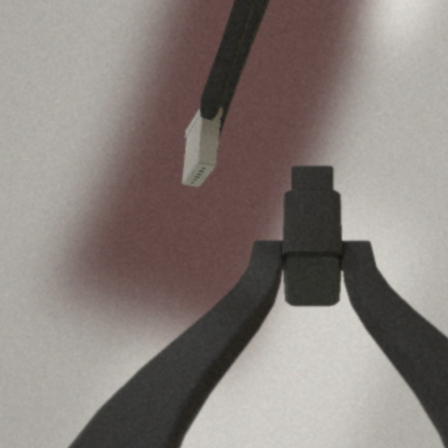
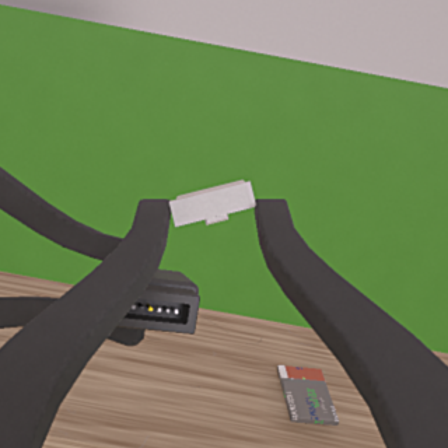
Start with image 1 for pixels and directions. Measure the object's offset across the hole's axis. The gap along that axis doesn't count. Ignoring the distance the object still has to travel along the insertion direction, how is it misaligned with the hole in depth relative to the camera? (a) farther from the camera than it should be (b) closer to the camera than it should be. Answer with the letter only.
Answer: a

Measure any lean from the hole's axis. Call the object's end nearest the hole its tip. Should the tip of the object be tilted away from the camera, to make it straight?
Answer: No

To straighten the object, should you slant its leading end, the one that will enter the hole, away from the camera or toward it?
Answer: toward

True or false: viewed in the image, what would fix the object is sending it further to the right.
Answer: True

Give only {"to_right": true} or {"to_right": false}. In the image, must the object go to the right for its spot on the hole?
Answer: {"to_right": true}

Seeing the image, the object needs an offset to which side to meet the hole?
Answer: The right
